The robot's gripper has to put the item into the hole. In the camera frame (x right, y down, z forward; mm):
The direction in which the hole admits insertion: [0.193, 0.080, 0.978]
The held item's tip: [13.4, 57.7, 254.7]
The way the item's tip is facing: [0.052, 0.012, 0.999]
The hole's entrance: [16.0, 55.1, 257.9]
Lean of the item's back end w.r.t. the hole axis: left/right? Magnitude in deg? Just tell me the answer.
right, 8 degrees
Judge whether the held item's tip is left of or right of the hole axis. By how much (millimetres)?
left, 2.1 mm
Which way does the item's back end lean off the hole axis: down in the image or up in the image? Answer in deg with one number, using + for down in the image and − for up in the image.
4
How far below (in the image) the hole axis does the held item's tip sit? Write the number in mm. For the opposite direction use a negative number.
2.8
